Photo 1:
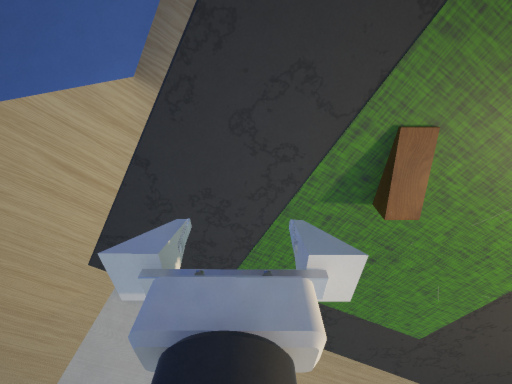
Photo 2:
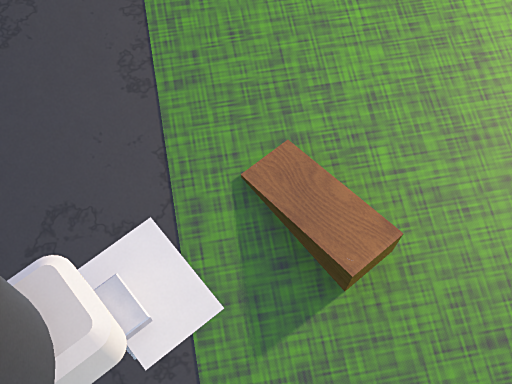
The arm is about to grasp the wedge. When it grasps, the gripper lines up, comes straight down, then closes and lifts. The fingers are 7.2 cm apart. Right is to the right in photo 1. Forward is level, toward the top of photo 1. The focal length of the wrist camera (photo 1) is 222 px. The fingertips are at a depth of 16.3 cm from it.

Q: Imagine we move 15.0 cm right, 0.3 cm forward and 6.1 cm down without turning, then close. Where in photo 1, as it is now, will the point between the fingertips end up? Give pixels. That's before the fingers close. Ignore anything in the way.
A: (400, 178)

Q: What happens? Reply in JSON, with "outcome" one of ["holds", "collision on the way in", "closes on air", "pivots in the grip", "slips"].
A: {"outcome": "holds"}

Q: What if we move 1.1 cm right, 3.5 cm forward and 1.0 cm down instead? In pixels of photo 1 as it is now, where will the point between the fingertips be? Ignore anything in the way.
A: (255, 174)

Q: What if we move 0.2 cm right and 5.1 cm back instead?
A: (244, 269)
